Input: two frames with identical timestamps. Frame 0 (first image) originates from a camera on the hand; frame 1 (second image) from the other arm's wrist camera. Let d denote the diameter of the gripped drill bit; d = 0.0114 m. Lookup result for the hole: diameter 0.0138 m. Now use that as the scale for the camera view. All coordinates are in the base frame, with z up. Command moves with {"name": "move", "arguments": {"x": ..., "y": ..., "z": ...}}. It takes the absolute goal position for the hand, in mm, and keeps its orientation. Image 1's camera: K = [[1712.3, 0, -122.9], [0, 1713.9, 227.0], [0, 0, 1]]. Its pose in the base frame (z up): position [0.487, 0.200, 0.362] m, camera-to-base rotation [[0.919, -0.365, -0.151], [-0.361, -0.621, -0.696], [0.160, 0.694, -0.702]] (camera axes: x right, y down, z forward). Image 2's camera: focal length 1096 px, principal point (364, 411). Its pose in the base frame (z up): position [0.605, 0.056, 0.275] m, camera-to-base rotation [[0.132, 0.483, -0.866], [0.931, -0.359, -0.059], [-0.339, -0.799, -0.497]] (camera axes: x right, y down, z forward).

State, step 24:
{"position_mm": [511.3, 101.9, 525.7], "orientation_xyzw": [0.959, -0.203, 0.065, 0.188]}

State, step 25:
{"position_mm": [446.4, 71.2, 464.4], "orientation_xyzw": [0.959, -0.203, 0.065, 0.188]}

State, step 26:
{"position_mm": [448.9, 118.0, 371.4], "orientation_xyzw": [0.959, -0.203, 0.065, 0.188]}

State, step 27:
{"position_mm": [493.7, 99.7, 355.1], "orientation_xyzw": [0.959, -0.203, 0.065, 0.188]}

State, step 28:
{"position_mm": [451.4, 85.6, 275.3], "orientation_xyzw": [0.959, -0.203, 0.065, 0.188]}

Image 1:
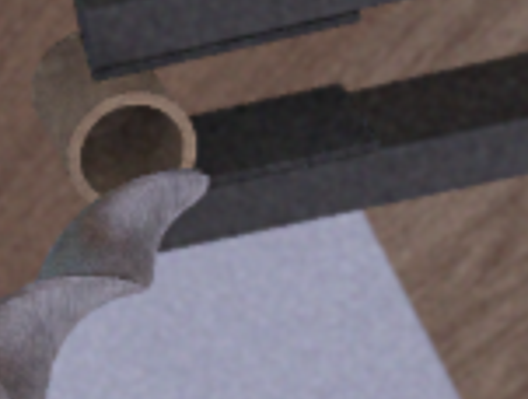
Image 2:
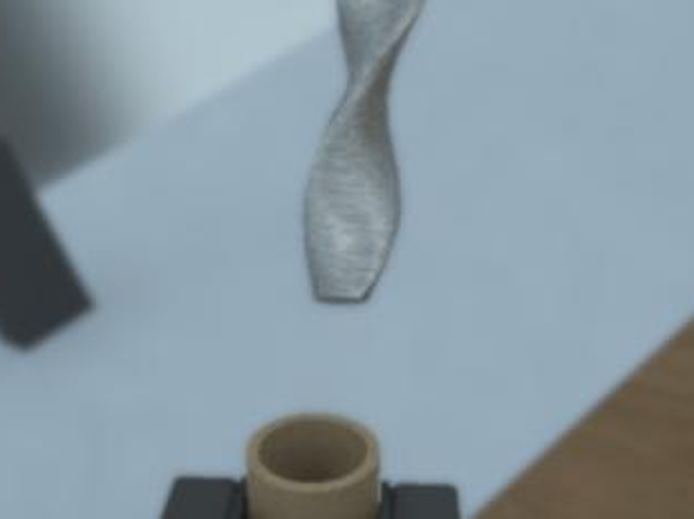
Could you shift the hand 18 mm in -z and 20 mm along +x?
{"name": "move", "arguments": {"x": 471.4, "y": 85.6, "z": 257.3}}
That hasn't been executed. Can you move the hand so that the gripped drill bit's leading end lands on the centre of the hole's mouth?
{"name": "move", "arguments": {"x": 449.3, "y": 75.2, "z": 256.8}}
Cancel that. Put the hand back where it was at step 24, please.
{"name": "move", "arguments": {"x": 511.3, "y": 101.9, "z": 525.7}}
